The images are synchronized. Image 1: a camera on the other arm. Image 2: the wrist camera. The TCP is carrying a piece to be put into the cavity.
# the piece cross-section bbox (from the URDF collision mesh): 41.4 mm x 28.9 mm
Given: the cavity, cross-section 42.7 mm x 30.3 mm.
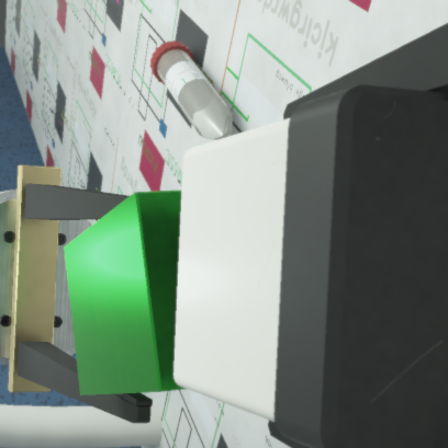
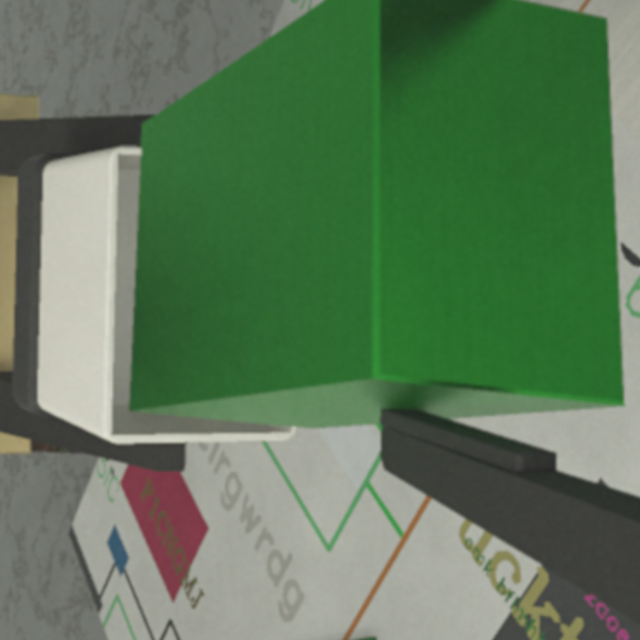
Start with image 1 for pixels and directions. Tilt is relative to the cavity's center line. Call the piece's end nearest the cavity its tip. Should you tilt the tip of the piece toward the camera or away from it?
away
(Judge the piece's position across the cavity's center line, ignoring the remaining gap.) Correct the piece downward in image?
No
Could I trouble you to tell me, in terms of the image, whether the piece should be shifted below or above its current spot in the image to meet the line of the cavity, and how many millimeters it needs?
Above, 3.4 mm
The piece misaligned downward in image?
Yes
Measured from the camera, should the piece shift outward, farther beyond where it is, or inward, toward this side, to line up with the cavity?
Outward
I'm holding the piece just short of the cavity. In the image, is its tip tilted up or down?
Up
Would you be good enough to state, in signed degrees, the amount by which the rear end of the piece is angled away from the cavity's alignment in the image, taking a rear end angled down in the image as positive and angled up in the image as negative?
+11°
